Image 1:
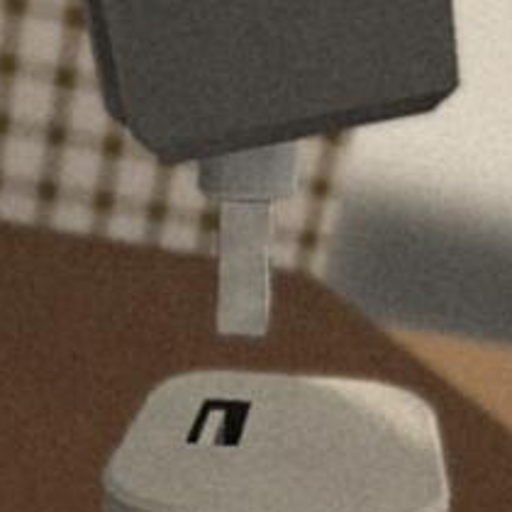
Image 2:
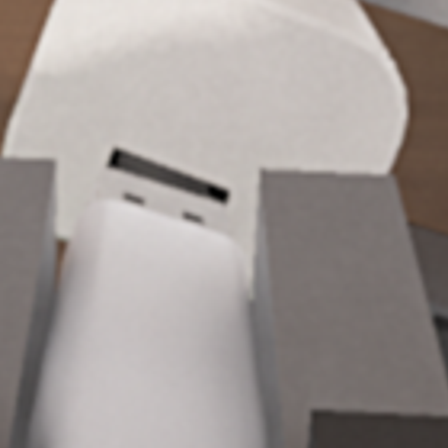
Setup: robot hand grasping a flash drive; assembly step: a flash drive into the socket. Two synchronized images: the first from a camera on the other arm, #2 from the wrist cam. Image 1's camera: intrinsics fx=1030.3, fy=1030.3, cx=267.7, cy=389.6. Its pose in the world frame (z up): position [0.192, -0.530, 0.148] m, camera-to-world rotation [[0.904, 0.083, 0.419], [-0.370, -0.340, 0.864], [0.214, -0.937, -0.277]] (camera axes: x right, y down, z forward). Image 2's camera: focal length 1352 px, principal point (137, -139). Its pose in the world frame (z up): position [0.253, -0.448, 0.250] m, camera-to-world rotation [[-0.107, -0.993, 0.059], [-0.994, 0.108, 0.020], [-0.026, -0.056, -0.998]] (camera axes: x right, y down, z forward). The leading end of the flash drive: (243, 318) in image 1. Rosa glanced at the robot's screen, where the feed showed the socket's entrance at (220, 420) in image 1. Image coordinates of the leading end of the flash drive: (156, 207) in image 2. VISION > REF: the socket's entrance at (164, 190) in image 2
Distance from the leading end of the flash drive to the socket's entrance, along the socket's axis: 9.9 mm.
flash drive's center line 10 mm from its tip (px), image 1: (248, 211)
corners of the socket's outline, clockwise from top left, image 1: (204, 397), (252, 401), (238, 447), (184, 443)
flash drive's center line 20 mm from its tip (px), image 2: (152, 308)
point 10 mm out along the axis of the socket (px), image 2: (163, 230)
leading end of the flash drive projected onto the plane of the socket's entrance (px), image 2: (157, 169)
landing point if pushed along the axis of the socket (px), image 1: (239, 417)
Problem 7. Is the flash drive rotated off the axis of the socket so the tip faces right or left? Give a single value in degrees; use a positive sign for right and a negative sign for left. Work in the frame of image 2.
0
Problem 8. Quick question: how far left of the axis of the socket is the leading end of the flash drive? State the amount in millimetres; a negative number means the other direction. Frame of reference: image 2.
1
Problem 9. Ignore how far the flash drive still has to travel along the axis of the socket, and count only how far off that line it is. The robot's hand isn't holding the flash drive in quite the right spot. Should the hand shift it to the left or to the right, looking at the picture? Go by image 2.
It should shift it to the right.
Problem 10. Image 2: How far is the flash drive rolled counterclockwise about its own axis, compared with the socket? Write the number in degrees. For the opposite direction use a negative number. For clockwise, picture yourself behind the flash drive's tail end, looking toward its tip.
3
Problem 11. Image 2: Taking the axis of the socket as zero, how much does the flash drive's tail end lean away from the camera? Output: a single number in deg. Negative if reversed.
0
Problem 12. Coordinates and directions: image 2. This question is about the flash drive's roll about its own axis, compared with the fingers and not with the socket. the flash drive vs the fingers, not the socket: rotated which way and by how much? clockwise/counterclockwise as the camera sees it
clockwise, 15°
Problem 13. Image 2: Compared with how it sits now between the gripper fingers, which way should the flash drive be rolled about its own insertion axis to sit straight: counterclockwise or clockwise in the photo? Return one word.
counterclockwise
